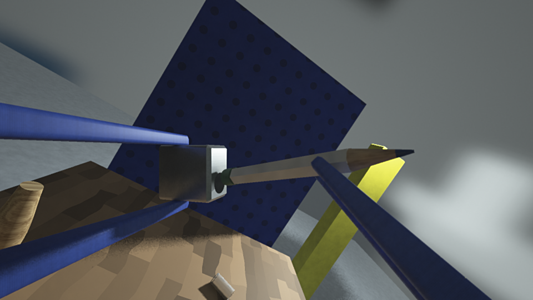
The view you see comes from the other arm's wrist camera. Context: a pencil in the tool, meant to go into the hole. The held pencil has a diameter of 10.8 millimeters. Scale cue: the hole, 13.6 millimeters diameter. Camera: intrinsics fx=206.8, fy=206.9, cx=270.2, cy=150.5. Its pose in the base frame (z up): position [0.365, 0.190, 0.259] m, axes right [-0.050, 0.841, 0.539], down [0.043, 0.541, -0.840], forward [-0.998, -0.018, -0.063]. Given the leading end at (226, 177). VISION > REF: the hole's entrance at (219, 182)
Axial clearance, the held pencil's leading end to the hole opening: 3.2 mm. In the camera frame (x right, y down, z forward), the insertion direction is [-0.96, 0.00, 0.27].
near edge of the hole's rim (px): (214, 182)
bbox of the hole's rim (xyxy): [214, 172, 224, 193]
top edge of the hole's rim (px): (220, 172)
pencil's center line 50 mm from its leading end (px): (287, 168)
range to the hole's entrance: 13.8 cm
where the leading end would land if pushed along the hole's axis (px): (222, 177)

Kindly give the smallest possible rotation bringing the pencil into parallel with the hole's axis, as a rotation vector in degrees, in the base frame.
[-11, -12, 22]

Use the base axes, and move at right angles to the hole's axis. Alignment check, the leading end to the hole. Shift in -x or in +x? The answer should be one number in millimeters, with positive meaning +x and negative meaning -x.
+3.1

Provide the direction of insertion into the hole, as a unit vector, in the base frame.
[-0.22, -0.81, -0.54]

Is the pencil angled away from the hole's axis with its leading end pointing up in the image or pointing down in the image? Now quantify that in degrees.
down, 6°

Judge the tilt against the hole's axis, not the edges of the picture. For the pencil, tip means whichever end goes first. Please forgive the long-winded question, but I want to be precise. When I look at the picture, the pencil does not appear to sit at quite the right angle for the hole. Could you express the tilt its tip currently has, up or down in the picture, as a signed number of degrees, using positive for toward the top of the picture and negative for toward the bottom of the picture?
-6°

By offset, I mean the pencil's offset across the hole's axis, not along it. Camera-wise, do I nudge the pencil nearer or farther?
nearer

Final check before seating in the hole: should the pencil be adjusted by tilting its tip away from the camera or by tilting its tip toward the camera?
It should be adjusted by tilting its tip 26° toward the camera.
